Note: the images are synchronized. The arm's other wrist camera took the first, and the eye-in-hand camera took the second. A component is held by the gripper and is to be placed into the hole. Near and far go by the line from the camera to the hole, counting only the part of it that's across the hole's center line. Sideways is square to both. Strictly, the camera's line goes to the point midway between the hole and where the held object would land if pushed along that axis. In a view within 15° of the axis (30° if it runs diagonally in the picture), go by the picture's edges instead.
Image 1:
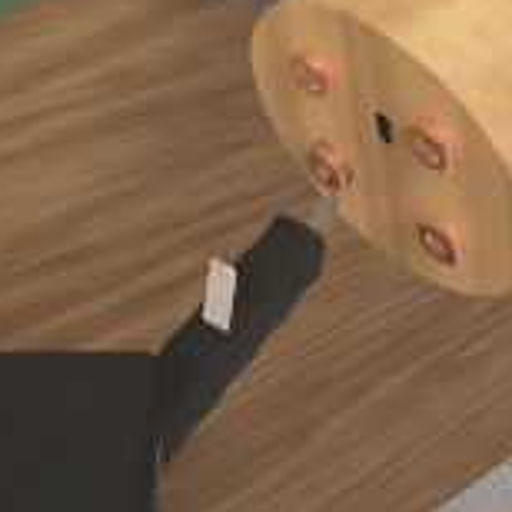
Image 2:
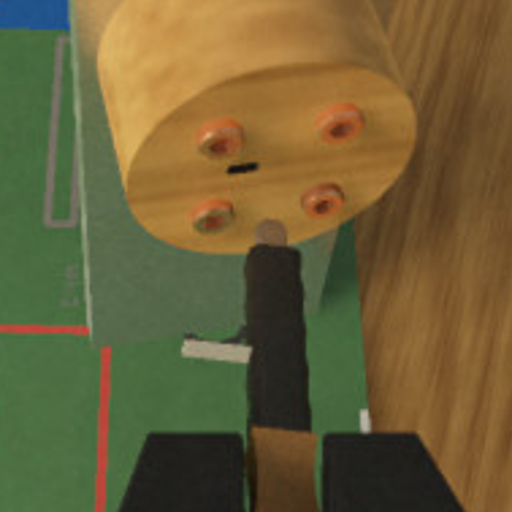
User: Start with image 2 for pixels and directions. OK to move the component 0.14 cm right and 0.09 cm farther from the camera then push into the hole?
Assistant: Not yet. That move goes the wrong way. Tilt the component's rear end 10° right and 16° farther from the camera, pivoting on its tip. Roll it 7° counterclockwise, as seen from its rear end. Move the component 0.14 cm left and 0.09 cm farther from the camera. Then push it straight in.
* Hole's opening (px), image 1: [384, 128]
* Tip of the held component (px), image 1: [334, 202]
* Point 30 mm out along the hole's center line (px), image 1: [169, 339]
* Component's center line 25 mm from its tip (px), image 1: [189, 375]
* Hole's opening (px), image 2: [243, 168]
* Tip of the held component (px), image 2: [271, 221]
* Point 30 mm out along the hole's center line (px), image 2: [305, 381]
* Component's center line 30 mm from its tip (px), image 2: [278, 419]
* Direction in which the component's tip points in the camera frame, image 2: [0.00, -0.74, 0.68]
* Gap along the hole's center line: 0.92 cm
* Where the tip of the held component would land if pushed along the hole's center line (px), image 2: [253, 160]
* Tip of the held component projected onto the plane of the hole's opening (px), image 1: [394, 142]
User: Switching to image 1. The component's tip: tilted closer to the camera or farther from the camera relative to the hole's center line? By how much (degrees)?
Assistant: Farther, 18°
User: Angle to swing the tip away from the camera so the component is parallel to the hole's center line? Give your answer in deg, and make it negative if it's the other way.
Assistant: -18
